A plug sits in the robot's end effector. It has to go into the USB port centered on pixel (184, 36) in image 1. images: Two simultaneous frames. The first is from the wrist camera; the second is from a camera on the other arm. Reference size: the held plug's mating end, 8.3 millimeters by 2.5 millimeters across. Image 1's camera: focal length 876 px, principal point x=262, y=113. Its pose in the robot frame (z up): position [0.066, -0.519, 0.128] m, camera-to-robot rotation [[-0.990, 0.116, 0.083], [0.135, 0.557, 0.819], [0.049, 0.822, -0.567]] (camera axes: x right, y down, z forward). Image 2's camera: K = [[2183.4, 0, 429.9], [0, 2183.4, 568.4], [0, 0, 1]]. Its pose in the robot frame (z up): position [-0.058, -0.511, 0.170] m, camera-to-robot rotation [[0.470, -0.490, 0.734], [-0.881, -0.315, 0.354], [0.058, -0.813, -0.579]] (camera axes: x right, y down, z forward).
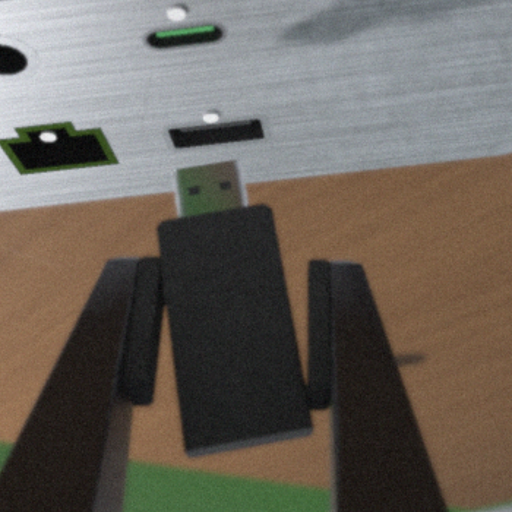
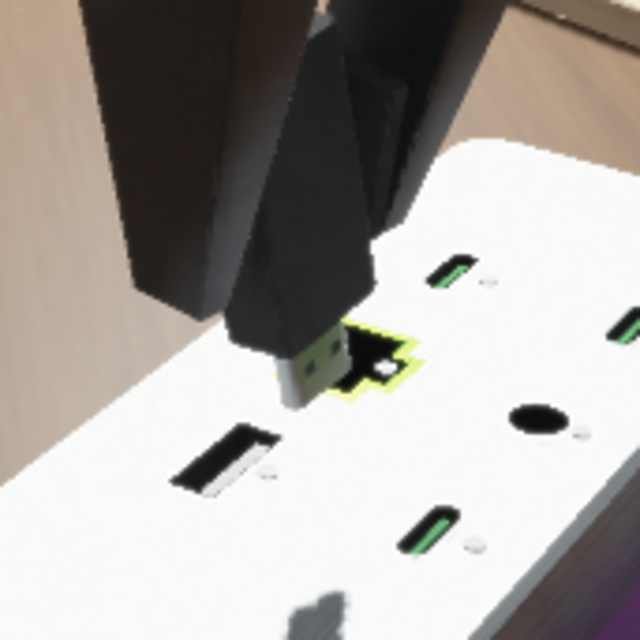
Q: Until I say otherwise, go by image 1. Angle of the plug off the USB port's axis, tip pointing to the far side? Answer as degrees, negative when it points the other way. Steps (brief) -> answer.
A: If it were straight, the plug would be seen about 59° from end-on
It's seen about 66° from end-on
Its tail end leans 66 - 59 = 7° to the far side, so its tip points to the near side
=> -7
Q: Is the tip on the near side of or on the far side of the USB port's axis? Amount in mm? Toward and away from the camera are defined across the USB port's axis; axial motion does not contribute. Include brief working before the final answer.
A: Image 1: tip at x=206, y=166, USB port at x=184, y=36
Image 2: tip at x=317, y=388, USB port at x=429, y=530
Let g be the gap along the axis, d the offset away from image 1's camera, and s the offset to the right in image 1
s ≈ 2.4 mm
In image 1 it looks 15.4 mm out along the axis: 0.77 g + 0.64 d - 0.01 s = 15.4
In image 2 it looks -10.4 mm across the axis (right is positive): -0.8 d - 0.6 s = -10.4
Solving: g = 10.7 mm, d = 11.2 mm
=> Far side, 11.2 mm
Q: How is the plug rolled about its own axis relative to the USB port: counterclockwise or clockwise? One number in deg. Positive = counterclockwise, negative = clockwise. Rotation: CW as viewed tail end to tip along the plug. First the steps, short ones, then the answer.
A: Across its tip, its midline runs from x=172, y=172 to x=240, y=161
Matched to the USB port, that would run from x=172, y=173 to x=240, y=159
So it's rolled about 6° clockwise
=> -6
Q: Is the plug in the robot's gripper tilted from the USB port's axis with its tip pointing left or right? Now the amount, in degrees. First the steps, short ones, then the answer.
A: Tip at x=206, y=166
30 mm back along its center line: x=247, y=428
If it were straight, that would be at x=210, y=425
The difference has a component of 38.6 px right
At about 9.87 px/mm, that's 38.6 / 9.87 = 3.9 mm
Its tail end leans asin(3.9 / 30) = 7° that way, so its tip points left
=> Left, 7°
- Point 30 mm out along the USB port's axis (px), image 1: x=184, y=279
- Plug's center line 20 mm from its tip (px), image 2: x=280, y=177
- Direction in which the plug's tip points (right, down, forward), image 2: [0.12, 0.79, 0.60]
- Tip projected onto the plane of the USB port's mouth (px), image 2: x=313, y=491
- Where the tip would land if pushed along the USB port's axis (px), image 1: x=205, y=94
